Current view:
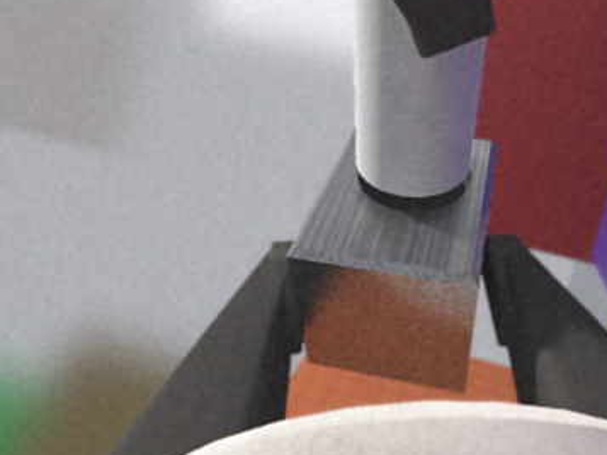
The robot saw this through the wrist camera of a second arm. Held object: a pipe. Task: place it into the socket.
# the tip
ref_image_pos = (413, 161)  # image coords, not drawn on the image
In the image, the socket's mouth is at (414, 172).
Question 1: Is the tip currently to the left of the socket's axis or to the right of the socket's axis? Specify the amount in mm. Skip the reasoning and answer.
left, 0.3 mm

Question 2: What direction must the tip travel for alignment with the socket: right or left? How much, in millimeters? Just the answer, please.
right, 0.3 mm
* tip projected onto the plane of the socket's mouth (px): (412, 173)
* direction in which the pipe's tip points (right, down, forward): [-0.03, 0.80, 0.59]
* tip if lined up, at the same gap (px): (414, 161)
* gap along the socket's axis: 2.8 mm
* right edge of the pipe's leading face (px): (469, 163)
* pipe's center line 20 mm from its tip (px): (418, 61)

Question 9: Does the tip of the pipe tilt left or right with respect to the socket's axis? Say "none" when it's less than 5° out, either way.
none

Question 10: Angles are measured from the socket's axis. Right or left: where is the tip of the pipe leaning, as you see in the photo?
left

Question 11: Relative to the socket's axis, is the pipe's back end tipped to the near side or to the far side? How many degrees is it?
far side, 2.5°

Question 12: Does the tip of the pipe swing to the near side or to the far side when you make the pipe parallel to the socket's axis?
far side
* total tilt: 3.3°
